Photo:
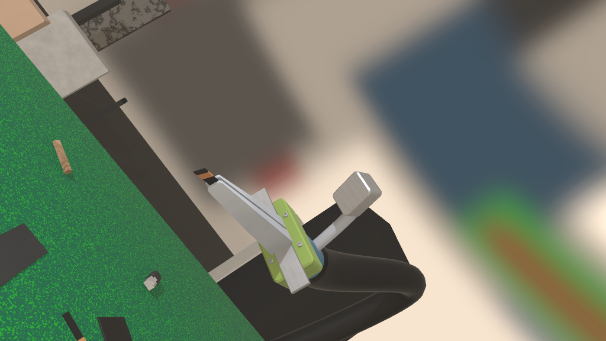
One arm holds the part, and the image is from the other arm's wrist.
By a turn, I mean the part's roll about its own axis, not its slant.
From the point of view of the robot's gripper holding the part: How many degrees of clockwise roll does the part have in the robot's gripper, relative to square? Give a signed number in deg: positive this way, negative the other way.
-17.9
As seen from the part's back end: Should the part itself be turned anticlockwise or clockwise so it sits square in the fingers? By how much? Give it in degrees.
clockwise, 17.9°
